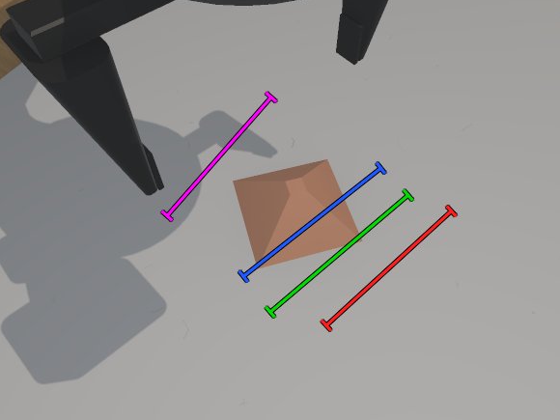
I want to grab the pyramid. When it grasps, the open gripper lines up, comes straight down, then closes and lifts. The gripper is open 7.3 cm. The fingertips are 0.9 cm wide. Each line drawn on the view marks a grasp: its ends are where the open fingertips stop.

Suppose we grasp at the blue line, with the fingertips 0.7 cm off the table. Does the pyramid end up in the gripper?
No.
